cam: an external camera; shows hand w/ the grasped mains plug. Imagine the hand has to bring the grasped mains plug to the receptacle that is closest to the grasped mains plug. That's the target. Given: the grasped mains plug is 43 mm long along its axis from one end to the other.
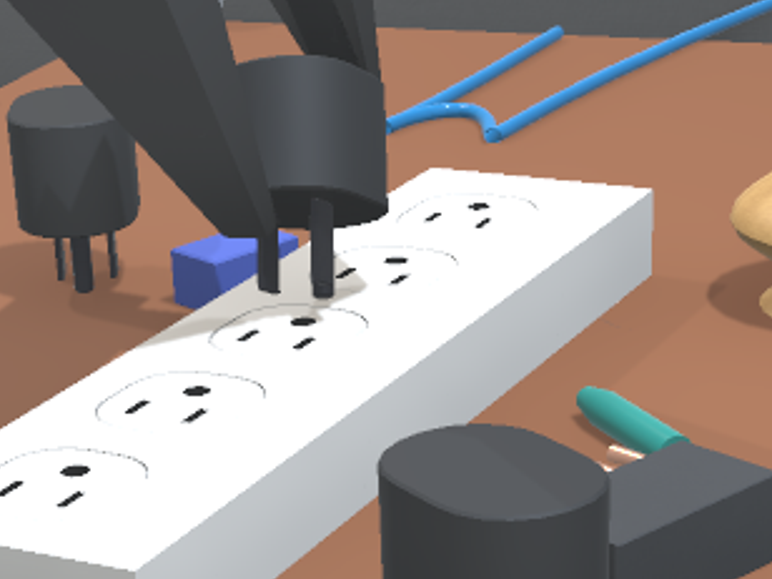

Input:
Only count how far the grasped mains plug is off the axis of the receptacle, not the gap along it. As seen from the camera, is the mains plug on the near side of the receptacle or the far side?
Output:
far
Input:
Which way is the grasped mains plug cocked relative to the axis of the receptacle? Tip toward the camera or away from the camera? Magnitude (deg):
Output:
toward, 30 degrees
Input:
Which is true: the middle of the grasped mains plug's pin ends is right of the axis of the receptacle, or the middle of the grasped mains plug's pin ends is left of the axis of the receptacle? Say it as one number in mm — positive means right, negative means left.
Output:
4.5
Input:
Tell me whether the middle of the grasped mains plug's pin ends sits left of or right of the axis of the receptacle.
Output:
right
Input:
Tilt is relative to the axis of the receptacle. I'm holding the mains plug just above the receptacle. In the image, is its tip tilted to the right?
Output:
No
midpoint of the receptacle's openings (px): (288, 331)
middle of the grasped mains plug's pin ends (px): (309, 292)
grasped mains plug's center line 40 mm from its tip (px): (303, 95)
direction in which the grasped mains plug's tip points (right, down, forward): [0.03, 1.00, -0.01]
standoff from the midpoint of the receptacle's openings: 5.1 mm
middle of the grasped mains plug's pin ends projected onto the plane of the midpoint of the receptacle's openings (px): (310, 317)
